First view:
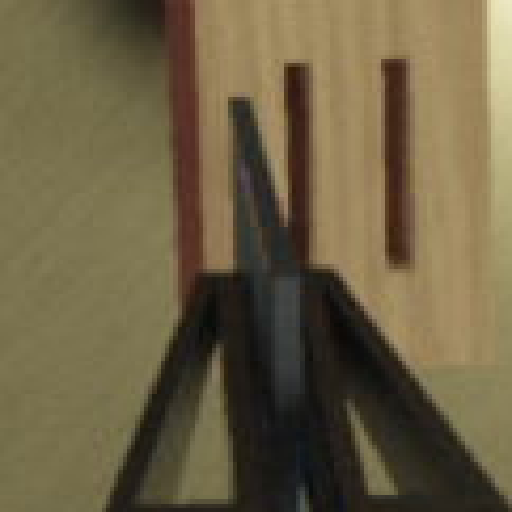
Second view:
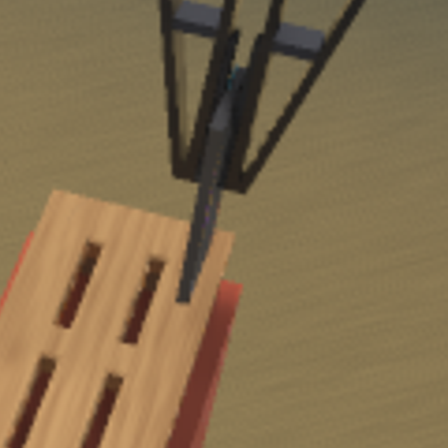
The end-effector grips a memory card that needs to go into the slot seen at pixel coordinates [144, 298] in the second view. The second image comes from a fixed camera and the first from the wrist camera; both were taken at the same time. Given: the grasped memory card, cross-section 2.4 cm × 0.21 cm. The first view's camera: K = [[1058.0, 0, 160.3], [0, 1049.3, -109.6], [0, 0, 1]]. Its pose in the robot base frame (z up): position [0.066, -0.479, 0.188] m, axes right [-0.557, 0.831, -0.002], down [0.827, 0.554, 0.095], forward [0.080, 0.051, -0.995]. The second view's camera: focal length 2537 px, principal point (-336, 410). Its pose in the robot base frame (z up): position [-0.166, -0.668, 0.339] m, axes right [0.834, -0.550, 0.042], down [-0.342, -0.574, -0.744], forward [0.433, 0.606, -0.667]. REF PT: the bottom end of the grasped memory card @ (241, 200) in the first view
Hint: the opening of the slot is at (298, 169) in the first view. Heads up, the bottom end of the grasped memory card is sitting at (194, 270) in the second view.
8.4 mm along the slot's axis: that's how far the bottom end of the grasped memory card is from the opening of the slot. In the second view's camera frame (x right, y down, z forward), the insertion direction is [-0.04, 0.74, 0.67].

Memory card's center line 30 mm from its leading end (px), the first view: (284, 400)
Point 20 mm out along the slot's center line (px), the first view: (325, 245)
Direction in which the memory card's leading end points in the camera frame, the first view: [-0.04, -0.23, 0.97]
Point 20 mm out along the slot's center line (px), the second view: (164, 203)
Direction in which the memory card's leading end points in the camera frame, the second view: [-0.06, 0.83, 0.56]
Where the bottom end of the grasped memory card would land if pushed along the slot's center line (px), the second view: (185, 309)
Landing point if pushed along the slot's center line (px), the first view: (236, 172)
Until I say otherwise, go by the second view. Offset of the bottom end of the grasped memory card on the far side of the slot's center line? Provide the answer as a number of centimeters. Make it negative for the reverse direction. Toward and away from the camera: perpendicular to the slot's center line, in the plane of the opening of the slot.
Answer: -0.05
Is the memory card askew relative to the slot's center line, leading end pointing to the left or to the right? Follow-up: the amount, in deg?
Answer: Right, 1°
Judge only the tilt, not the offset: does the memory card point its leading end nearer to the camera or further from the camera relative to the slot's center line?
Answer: Nearer
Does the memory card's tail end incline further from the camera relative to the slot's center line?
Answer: Yes
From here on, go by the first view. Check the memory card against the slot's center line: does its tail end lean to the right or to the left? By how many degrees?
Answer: 0°
